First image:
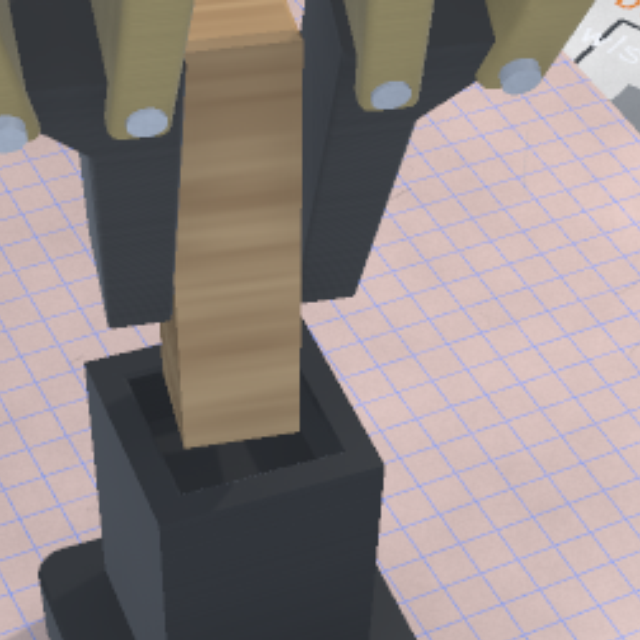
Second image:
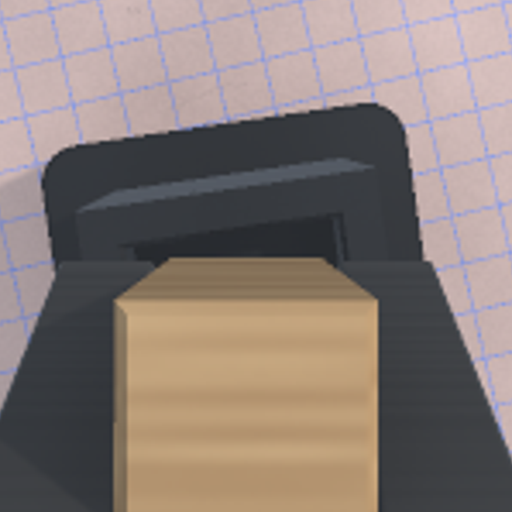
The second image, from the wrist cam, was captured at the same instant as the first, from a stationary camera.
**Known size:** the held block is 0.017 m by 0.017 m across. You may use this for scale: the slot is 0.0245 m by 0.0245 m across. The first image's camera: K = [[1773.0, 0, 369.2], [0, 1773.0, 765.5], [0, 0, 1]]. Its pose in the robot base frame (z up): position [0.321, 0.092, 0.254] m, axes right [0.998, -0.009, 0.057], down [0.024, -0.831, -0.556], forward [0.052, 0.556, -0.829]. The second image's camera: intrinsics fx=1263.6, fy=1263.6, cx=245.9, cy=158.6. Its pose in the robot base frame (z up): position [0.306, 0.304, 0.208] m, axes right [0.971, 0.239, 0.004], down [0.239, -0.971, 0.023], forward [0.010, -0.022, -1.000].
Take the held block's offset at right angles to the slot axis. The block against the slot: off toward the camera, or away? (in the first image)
away
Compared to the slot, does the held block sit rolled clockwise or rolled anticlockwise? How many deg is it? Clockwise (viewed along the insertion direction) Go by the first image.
clockwise, 8°
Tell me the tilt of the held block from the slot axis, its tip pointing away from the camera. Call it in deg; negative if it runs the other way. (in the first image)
-3
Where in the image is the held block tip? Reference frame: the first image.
[230, 405]
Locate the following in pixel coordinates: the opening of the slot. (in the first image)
[232, 413]
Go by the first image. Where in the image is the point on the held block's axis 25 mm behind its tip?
[226, 266]
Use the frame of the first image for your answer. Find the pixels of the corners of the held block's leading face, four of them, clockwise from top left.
[170, 379], [269, 365], [292, 433], [189, 448]
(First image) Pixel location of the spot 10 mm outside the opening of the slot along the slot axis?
[231, 362]
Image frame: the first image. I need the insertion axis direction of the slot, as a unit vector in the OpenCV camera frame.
[-0.06, 0.56, 0.83]
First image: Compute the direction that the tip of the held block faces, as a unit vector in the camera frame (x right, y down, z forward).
[-0.04, 0.60, 0.80]
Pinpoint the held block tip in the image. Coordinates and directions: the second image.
[246, 332]
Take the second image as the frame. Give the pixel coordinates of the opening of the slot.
[247, 339]
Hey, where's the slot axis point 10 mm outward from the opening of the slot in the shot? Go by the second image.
[247, 355]
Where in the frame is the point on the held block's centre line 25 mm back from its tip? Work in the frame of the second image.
[246, 360]
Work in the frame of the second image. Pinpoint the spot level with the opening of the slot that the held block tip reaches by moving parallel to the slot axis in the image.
[246, 332]
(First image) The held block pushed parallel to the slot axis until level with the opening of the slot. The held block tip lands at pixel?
[230, 408]
